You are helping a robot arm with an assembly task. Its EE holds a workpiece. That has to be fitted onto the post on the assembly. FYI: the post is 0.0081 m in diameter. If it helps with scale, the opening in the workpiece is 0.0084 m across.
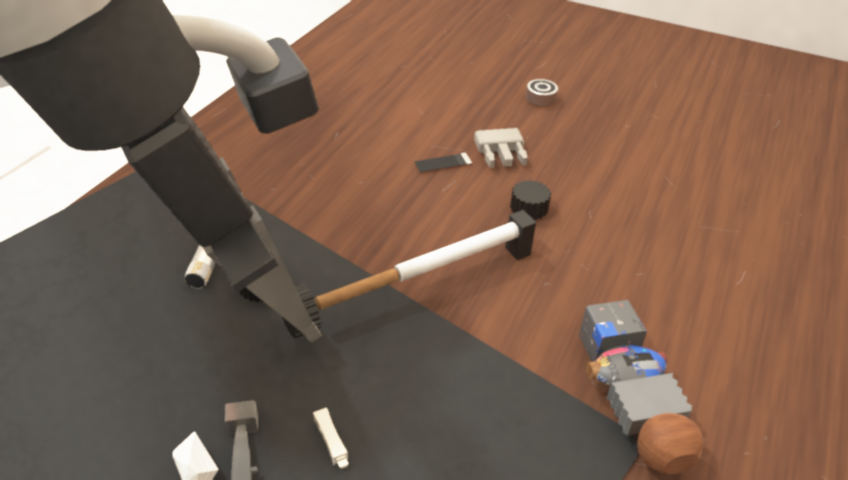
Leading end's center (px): (311, 306)
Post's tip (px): (315, 304)
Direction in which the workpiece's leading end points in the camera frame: [0.86, -0.31, 0.40]
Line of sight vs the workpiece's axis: 77°
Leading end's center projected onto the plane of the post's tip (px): (317, 303)
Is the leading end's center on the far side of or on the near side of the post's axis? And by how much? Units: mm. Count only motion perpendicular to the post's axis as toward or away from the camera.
Can't tell exactly from this view: somewhere between 6 mm to the near side and 5 mm to the far side. I'd look again from closer, or from another side.
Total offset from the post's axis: 4 mm
